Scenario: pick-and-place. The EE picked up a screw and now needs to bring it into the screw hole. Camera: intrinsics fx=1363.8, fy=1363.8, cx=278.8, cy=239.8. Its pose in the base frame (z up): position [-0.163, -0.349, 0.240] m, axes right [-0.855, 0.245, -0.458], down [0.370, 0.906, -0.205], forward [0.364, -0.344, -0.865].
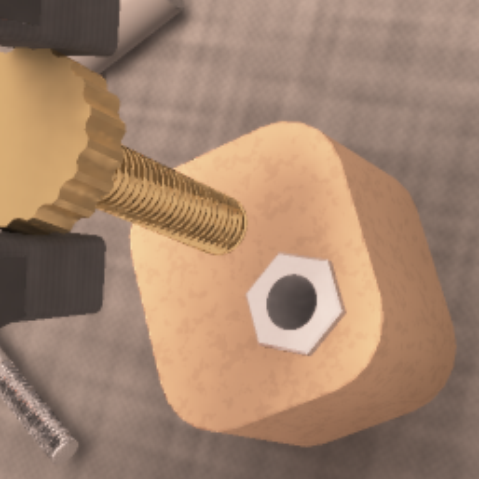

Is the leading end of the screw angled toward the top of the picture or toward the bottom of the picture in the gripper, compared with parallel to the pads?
Down
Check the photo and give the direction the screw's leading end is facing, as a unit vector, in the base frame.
[0.00, 0.00, -1.00]
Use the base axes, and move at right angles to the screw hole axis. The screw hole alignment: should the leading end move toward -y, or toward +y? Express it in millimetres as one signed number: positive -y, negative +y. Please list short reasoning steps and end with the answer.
Move toward the bottom of the picture ≈ 6.2 mm, along [0.65, 0.76, 0.00]
Move away from the viewer ≈ 4.7 mm, along [0.76, -0.65, 0.00]
y: 6.2 × 0.76 + 4.7 × -0.65 = 1.7 mm
So: -1.7
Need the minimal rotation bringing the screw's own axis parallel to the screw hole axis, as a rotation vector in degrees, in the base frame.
[0, 0, 0]
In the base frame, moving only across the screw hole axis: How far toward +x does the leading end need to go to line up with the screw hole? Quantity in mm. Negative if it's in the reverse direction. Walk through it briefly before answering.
Move toward the bottom of the picture ≈ 6.2 mm, along [0.65, 0.76, 0.00]
Move away from the viewer ≈ 4.7 mm, along [0.76, -0.65, 0.00]
x: 6.2 × 0.65 + 4.7 × 0.76 = 7.6 mm
So: 7.6
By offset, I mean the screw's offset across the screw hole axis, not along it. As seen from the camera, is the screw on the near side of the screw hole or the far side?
near
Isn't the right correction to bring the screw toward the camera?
No
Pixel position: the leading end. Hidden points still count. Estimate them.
(222, 226)
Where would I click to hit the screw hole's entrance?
(291, 302)
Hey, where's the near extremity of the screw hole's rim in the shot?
(314, 311)
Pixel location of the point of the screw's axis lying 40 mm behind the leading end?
(31, 142)
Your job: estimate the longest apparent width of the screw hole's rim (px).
57 px
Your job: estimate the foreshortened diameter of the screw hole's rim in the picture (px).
50 px
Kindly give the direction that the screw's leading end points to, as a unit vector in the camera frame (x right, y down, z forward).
[0.46, 0.21, 0.87]
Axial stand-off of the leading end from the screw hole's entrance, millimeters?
33.5 mm
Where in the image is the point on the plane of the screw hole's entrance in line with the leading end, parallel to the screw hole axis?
(332, 274)
